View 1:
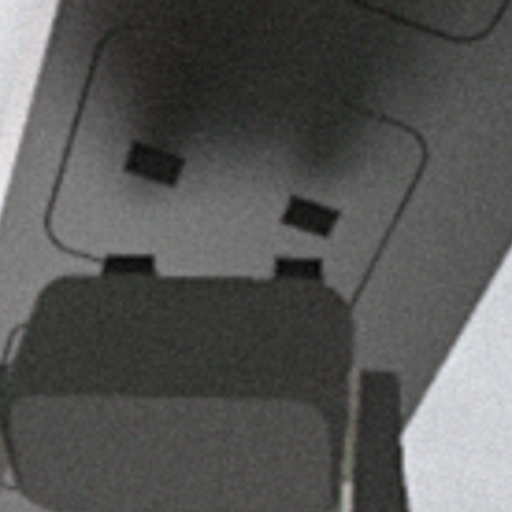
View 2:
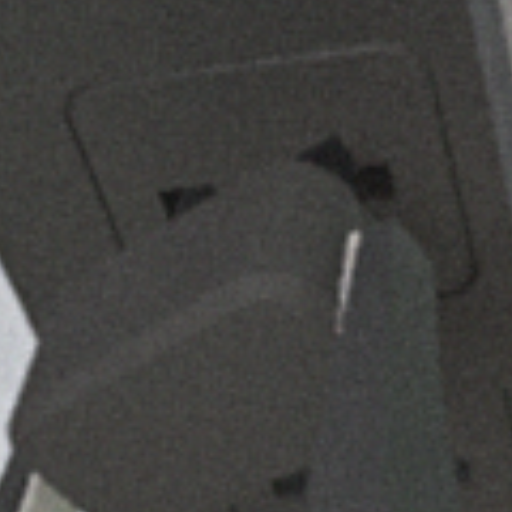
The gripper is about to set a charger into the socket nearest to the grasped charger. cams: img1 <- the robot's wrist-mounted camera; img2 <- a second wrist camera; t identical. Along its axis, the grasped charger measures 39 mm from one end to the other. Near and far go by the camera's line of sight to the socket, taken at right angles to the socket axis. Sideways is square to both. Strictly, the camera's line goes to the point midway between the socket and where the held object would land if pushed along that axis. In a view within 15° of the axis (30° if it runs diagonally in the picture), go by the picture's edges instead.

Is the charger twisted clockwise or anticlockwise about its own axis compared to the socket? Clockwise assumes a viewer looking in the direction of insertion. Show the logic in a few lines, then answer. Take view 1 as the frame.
Across its leading end, its midline runs from (109, 263) to (323, 268)
Matched to the socket, that would run from (112, 228) to (316, 302)
So it's rolled about 23° anticlockwise
=> Anticlockwise
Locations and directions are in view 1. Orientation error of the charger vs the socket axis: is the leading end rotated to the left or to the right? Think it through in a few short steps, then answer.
Leading end at (216, 266)
30 mm back along its center line: (184, 410)
If it were straight, that would be at (203, 416)
The difference has a component of 19.6 px to the left
At about 8.79 px/mm, that's 19.6 / 8.79 = 2.2 mm
Its rear end leans asin(2.2 / 30) = 4° that way, so its leading end points to the right
=> Right
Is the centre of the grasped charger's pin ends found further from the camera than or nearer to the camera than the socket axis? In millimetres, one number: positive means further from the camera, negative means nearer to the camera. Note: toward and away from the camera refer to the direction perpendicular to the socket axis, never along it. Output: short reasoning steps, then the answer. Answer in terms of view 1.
View 1: leading end at (216, 266), socket at (233, 191)
View 2: leading end at (248, 203), socket at (276, 194)
Let g be the gap along the axis, d the offset away from view 1's camera, and s the offset to the right in view 1
s ≈ -1.5 mm
In view 1 it looks 9.9 mm out along the axis: 0.53 g + 0.85 d + 0.01 s = 9.9
In view 2 it looks 2.1 mm out along the axis: 0.59 g - 0.57 d + 0.57 s = 2.1
Solving: g = 10.2 mm, d = 5.3 mm
=> 5.3
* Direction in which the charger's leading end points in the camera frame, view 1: [0.02, -0.67, 0.75]
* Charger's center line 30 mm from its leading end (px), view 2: (210, 371)
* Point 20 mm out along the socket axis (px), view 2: (244, 295)
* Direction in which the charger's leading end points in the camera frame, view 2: [0.02, -0.67, 0.75]
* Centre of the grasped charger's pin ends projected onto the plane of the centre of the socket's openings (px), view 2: (264, 155)
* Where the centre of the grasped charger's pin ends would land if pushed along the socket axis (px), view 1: (220, 223)
